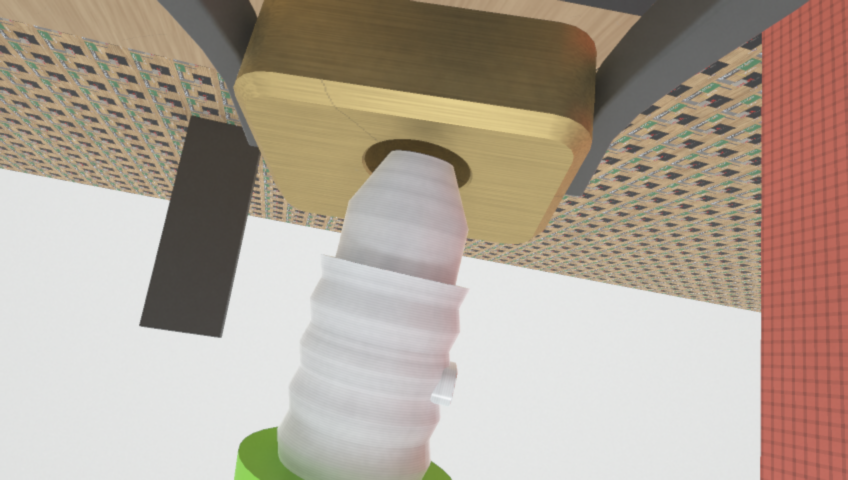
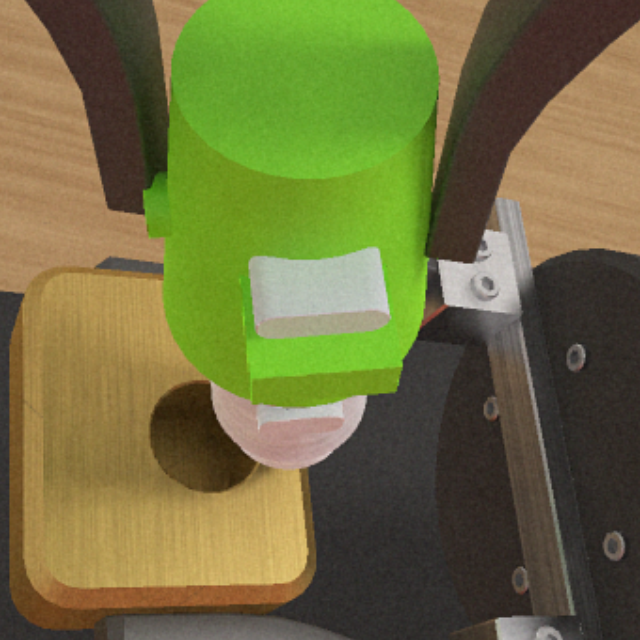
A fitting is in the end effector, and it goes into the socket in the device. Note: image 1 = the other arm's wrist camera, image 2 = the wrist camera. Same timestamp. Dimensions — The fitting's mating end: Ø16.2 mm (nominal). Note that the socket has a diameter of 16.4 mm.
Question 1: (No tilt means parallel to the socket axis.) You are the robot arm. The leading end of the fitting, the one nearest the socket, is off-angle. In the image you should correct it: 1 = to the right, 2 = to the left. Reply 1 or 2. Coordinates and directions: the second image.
2

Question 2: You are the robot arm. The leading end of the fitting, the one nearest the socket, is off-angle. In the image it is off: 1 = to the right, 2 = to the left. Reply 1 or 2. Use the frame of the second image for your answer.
1

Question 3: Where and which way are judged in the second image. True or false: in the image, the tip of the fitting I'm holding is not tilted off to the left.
True

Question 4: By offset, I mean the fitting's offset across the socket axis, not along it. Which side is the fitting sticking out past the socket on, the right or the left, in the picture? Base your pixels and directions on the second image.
right

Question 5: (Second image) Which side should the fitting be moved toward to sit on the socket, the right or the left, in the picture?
left

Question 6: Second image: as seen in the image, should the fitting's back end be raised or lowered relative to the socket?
it should be lowered.
